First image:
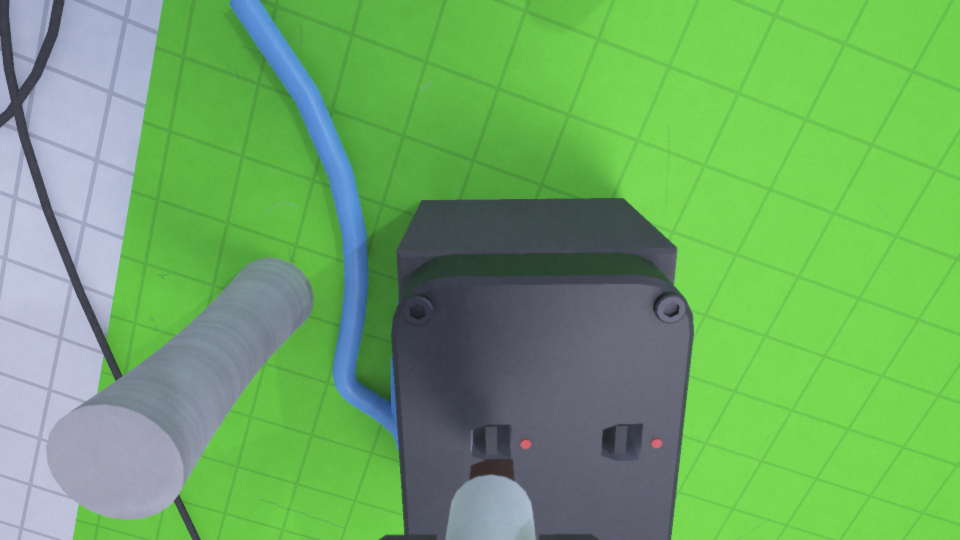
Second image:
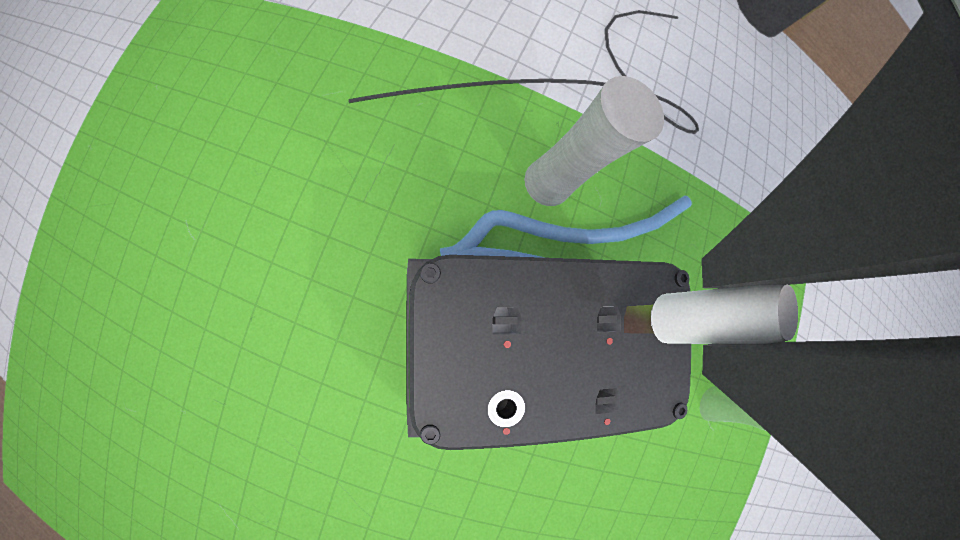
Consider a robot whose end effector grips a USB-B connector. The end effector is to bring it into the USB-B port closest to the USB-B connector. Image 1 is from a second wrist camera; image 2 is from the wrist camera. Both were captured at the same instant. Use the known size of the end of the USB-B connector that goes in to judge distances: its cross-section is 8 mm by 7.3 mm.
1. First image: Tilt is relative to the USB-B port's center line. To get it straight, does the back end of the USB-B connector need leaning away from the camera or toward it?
Away from the camera

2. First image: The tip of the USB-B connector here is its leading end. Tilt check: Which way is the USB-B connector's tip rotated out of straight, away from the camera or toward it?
The tip is rotated 14° away from the camera.

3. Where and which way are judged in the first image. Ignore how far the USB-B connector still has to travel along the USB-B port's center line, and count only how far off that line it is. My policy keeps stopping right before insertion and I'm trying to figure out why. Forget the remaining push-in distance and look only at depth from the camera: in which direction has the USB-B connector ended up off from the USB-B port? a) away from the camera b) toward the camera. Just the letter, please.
b
